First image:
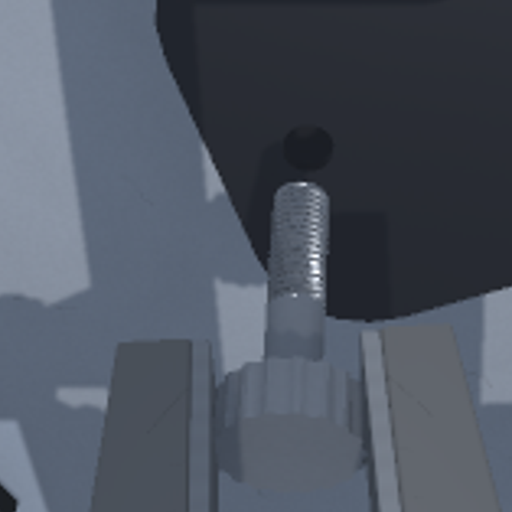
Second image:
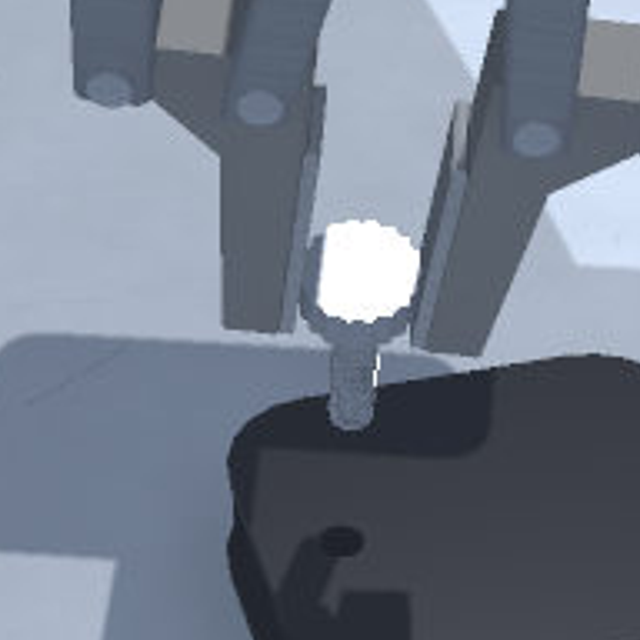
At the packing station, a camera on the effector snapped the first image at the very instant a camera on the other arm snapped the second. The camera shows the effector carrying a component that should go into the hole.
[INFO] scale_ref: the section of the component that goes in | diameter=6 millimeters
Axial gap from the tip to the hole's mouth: 20 mm
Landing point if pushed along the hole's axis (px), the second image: (343, 520)
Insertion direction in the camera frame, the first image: [0.01, -0.49, 0.87]

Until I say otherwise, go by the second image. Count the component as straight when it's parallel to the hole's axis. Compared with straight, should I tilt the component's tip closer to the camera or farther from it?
Closer to the camera.

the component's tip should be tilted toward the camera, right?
yes
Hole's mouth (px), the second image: (341, 541)
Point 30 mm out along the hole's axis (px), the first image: (297, 286)
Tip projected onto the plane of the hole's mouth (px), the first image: (307, 117)
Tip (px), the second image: (350, 412)
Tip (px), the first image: (301, 198)
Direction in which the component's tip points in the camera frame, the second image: [0.05, 0.42, 0.91]
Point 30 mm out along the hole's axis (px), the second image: (353, 368)
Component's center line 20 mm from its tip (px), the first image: (293, 354)
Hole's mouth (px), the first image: (308, 148)
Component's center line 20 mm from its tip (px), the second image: (356, 324)
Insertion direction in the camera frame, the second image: [0.01, 0.69, 0.73]

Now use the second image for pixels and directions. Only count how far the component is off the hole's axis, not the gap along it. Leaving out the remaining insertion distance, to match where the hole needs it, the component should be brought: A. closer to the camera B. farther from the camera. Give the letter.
A

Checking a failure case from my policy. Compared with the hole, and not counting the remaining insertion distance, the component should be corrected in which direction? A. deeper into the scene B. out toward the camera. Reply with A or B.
B
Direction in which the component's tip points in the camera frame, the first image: [0.01, -0.74, 0.67]

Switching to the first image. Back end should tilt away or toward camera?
toward

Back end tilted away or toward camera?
away
